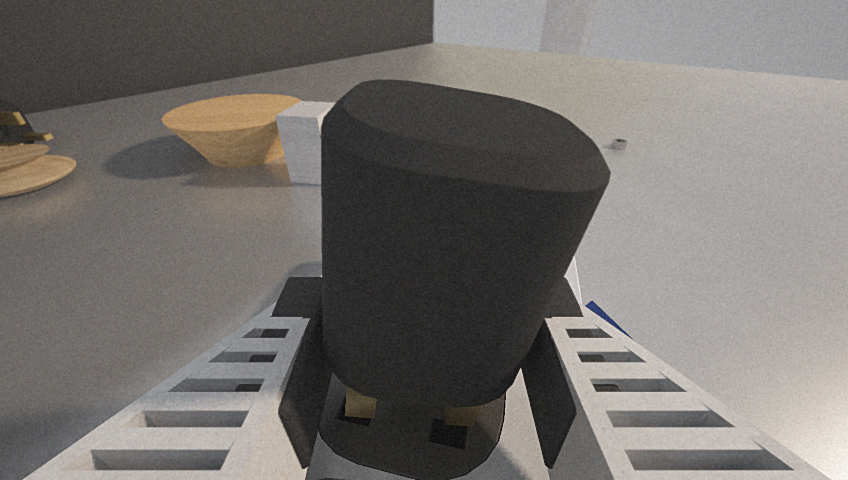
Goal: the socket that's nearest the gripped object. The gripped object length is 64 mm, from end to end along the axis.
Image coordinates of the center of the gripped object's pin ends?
[411, 377]

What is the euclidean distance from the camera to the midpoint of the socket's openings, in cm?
9.8 cm

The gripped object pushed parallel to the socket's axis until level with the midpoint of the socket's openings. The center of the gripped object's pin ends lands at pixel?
[412, 385]

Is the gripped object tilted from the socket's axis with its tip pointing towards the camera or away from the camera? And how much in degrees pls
Towards, 1 degree

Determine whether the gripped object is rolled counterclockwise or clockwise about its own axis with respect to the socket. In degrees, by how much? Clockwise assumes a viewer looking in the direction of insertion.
Counterclockwise, 13 degrees

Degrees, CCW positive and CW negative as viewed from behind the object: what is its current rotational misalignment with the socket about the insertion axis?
13°

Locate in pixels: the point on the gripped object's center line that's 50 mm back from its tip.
[450, 196]

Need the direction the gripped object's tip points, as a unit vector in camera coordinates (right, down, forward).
[-0.16, 0.82, 0.55]

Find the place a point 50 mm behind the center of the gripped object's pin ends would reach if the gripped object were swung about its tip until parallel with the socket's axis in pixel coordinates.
[404, 196]

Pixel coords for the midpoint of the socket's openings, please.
[412, 384]

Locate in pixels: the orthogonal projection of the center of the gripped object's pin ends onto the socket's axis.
[411, 376]

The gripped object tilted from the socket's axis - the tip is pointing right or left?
Left

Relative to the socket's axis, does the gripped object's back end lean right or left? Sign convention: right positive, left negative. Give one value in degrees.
+9
